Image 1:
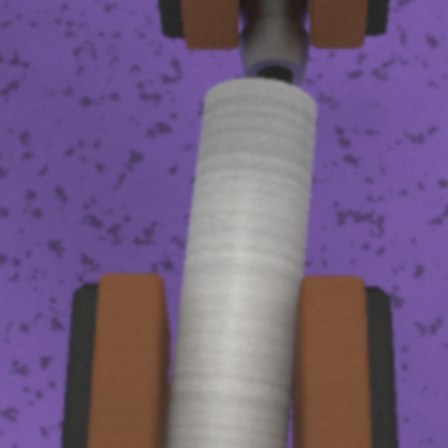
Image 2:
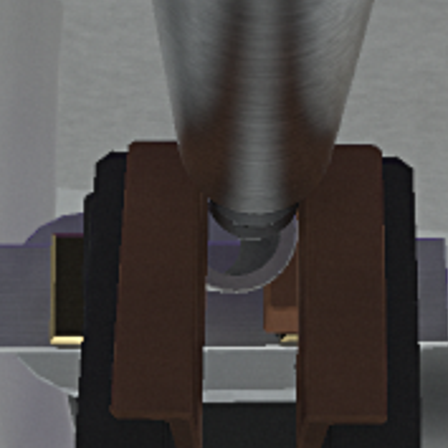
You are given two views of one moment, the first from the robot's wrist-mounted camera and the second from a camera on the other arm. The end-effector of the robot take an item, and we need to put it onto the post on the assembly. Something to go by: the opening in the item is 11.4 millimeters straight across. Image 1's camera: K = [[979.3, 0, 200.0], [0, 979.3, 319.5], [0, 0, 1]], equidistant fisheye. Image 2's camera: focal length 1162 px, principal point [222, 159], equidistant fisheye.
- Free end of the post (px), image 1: [274, 76]
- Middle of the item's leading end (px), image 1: [261, 103]
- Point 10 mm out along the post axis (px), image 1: [275, 133]
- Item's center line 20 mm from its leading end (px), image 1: [247, 237]
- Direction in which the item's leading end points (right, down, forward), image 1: [0.11, -0.97, 0.23]
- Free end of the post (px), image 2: [252, 205]
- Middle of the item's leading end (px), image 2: [235, 230]
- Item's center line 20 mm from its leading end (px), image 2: [222, 236]
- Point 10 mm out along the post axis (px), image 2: [251, 223]
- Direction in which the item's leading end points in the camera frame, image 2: [0.08, -0.10, -0.99]
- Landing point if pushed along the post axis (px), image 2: [235, 219]
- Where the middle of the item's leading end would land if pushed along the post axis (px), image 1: [260, 69]
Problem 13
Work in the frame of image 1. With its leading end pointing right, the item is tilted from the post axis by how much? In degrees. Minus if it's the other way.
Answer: 5.7
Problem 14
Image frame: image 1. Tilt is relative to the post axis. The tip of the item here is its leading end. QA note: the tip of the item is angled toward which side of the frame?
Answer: Right
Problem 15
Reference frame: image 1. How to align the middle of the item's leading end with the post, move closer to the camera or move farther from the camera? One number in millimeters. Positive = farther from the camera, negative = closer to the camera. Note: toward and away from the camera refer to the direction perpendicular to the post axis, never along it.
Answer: 2
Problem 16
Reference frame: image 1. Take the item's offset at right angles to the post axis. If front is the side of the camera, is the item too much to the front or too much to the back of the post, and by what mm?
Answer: Too much to the front, 2 mm.
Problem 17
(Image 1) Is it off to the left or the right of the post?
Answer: left
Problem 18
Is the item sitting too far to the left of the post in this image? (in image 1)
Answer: Yes
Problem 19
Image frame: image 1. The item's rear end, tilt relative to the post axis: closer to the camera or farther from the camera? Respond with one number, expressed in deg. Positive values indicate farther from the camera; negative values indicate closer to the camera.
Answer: 9.4
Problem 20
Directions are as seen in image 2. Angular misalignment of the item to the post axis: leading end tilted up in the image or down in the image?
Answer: Down
